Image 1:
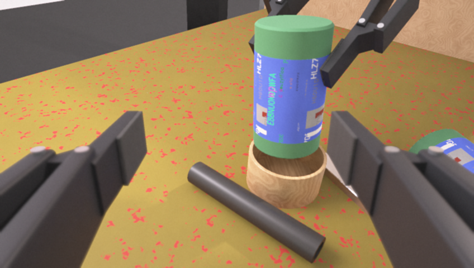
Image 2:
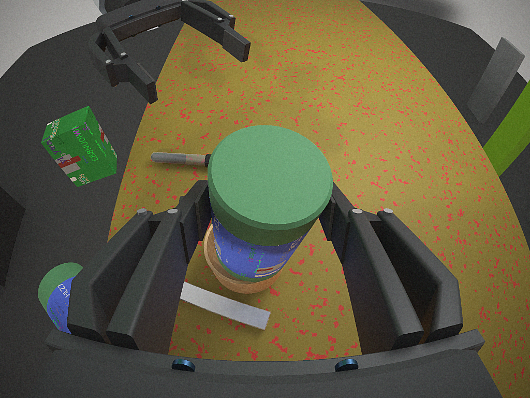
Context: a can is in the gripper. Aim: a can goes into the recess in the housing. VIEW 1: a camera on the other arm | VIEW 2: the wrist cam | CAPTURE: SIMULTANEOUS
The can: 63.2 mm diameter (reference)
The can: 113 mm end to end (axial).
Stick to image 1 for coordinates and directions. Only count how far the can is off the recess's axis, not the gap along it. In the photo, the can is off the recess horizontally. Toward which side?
The left side
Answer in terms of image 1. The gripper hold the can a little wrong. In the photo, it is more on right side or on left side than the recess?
Left side
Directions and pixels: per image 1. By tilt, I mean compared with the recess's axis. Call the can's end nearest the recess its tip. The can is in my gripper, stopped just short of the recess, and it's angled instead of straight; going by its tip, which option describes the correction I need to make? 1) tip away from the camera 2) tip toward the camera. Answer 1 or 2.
1
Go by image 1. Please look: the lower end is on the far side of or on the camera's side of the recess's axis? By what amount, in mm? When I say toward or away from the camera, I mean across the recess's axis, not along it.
8 mm to the far side
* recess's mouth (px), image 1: [287, 152]
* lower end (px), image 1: [285, 142]
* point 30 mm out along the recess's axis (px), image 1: [292, 126]
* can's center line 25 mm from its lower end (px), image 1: [287, 119]
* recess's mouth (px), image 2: [244, 243]
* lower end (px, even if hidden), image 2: [252, 246]
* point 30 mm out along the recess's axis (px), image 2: [242, 229]
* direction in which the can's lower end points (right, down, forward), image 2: [-0.13, 0.49, 0.86]
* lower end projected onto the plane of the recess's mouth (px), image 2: [252, 248]
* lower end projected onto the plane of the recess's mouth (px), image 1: [285, 146]
